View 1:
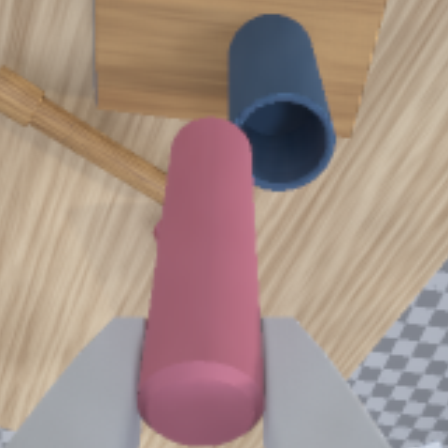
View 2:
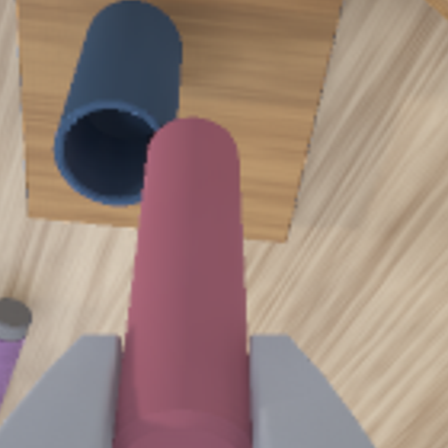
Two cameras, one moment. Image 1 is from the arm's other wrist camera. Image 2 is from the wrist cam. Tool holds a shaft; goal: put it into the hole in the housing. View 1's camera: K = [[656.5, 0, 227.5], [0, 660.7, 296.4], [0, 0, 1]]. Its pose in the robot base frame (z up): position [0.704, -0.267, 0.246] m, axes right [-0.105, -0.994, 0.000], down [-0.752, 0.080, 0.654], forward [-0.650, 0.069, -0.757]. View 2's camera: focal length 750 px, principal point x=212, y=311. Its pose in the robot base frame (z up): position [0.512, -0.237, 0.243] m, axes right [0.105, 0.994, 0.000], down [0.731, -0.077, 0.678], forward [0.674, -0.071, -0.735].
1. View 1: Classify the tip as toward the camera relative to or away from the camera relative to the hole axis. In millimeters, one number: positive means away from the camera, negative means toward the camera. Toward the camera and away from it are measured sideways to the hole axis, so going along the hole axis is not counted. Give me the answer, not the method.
0
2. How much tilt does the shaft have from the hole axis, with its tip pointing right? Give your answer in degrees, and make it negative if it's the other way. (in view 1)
0.0
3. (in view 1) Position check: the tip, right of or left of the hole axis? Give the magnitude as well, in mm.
Left, 21 mm
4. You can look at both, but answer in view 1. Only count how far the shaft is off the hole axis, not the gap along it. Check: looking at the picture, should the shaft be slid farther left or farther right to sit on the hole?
Farther right
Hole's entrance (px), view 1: x=281, y=145
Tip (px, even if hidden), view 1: x=211, y=151
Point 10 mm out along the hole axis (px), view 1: x=283, y=162
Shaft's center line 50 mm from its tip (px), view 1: x=206, y=256
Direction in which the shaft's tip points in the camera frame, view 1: [0.00, -0.65, 0.76]
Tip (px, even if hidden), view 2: x=193, y=154
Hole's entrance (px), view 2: x=114, y=156
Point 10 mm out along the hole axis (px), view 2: x=110, y=177
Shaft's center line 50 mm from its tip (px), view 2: x=188, y=280
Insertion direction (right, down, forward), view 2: [0.00, -0.68, 0.74]
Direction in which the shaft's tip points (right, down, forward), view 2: [0.00, -0.68, 0.74]
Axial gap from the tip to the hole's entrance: 1 mm
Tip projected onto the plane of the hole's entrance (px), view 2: x=193, y=152
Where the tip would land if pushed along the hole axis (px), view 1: x=211, y=149
